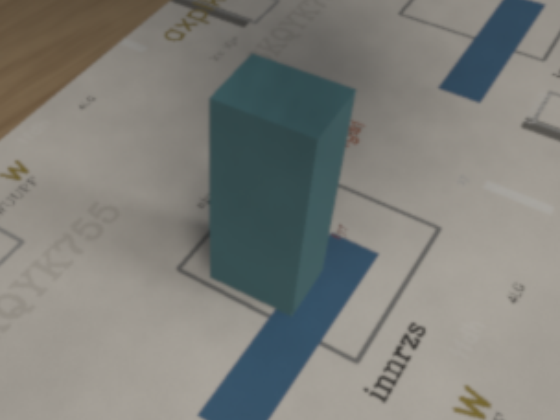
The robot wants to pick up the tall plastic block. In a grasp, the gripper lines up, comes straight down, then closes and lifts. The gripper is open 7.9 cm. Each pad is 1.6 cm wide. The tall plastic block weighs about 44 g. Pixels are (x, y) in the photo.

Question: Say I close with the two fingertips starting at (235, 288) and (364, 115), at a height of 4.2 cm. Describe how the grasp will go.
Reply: It's held firmly, and lifts cleanly.
